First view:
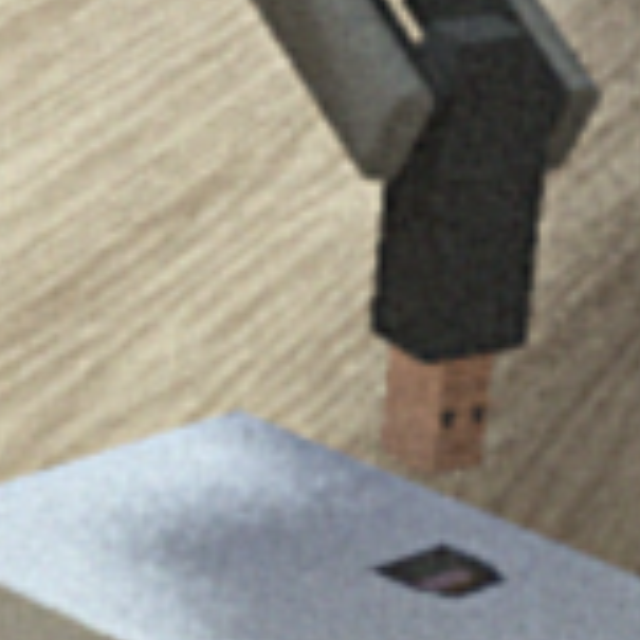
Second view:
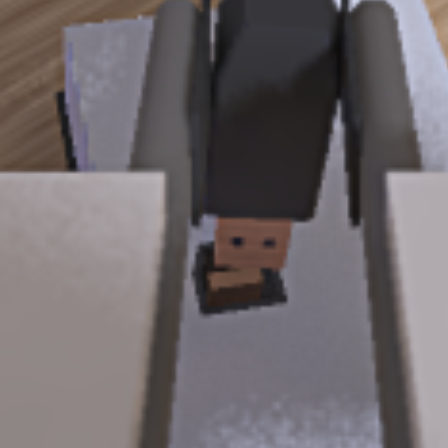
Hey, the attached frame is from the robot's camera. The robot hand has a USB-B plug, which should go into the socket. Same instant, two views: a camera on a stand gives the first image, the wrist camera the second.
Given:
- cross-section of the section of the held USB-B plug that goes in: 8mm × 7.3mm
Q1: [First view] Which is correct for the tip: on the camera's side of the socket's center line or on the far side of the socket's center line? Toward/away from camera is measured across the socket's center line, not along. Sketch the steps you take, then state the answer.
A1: The first view: tip at (435, 458), socket at (444, 573)
The second view: tip at (249, 241), socket at (236, 274)
Let g be the gap along the axis, d the offset away from the first view's camera, and s the offset to the right in the first view
s ≈ -1.9 mm
In the first view it looks 10.8 mm out along the axis: 0.92 g + 0.39 d = 10.8
In the second view it looks 3.9 mm out along the axis: 0.52 g - 0.74 d + 0.44 s = 3.9
Solving: g = 11.1 mm, d = 1.4 mm
Final answer: far side
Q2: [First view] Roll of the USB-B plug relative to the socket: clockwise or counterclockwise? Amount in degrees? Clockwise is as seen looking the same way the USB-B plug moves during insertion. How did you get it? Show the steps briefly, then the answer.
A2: Across its tip, its midline runs from (401, 465) to (469, 452)
Matched to the socket, that would run from (407, 468) to (463, 449)
So it's rolled about 13° clockwise
Final answer: clockwise, 13 degrees
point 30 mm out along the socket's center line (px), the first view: (474, 279)
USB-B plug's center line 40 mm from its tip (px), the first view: (476, 54)
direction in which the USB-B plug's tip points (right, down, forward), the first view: [-0.03, 0.88, 0.47]
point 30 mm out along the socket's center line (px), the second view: (257, 129)
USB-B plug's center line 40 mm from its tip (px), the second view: (283, 18)
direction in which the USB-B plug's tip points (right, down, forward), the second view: [-0.09, 0.62, 0.78]
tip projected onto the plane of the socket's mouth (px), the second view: (241, 290)
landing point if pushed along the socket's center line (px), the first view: (424, 565)
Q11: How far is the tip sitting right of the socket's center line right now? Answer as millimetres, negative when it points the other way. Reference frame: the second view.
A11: +1.0
